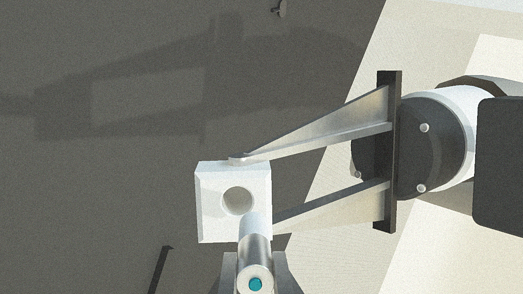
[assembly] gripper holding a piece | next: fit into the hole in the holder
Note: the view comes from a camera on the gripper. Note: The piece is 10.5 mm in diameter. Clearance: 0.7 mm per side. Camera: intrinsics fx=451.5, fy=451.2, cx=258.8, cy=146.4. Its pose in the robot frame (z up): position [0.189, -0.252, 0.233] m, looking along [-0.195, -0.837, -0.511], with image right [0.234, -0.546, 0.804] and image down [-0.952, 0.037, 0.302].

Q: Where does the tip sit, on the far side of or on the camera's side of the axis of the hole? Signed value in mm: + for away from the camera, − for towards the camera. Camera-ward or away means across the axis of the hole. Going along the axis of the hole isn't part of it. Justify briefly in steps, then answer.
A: Tip at [253, 224], hole at [237, 201]
Gap along the axis ≈ 11.2 mm
Pushed straight in, it lands at [253, 213]
Its miss has a component of 12.3 px away from the camera
Scale that way ≈ 2.45 px/mm
Offset = 12.3 / 2.45 = 5.0 mm
Answer: 5.0
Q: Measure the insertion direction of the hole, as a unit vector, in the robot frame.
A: [0.00, -0.81, -0.59]
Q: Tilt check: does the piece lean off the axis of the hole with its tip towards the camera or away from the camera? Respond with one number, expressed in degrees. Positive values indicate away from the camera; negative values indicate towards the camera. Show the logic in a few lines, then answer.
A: Tip at [253, 224]
30 mm back along its center line: [254, 260]
If it were straight, that would be at [255, 262]
The difference has a component of 1.8 px towards the camera
At about 3.09 px/mm, that's 1.8 / 3.09 = 0.6 mm
Its back end leans asin(0.6 / 30) = 1° that way, so its tip points away from the camera
Answer: 1
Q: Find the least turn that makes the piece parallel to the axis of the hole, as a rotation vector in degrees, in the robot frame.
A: [1, -1, 1]
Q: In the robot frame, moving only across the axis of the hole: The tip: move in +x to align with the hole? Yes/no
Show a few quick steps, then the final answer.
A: Move right ≈ -6.3 mm, along [0.22, -0.57, 0.79]
Move away from the camera ≈ -5.0 mm, along [-0.98, -0.13, 0.18]
x: -6.3 × 0.22 + -5.0 × -0.98 = 3.5 mm
Answer: Yes
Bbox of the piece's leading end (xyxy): [239, 211, 267, 237]
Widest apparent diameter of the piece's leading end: 28 px
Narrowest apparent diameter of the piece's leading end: 26 px
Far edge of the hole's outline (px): [237, 216]
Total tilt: 1 deg
